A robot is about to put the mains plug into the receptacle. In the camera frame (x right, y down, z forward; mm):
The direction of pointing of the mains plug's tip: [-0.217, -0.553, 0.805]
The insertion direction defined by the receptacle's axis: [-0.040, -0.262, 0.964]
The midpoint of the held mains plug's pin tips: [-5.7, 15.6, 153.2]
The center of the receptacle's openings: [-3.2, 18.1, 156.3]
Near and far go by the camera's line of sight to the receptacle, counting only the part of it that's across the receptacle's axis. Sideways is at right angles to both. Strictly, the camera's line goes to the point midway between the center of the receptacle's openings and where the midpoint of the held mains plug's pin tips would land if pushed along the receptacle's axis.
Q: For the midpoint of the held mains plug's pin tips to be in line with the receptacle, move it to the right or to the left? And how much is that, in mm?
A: 2 mm right
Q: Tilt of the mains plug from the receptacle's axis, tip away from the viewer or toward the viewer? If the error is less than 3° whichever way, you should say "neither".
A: toward
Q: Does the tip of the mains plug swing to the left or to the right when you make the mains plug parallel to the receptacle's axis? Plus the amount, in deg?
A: 10° right
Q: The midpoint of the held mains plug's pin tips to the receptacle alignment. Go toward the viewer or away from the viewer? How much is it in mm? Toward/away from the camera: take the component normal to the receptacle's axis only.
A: 3 mm away
